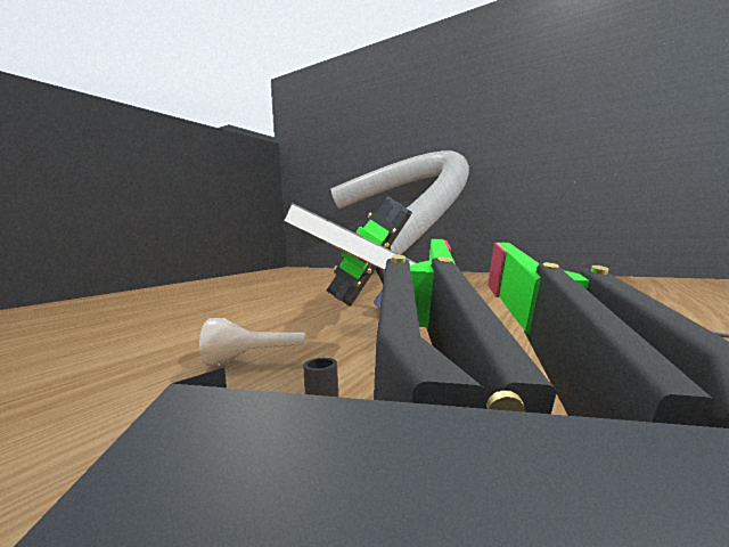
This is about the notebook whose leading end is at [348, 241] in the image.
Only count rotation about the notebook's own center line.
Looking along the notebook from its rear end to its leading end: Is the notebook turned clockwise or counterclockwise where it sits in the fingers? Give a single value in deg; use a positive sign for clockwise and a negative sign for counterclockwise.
8

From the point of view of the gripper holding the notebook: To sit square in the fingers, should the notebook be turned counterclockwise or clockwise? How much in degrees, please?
Counterclockwise, 8 deg

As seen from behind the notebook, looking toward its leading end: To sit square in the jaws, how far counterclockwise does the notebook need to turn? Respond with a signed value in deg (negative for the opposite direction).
8
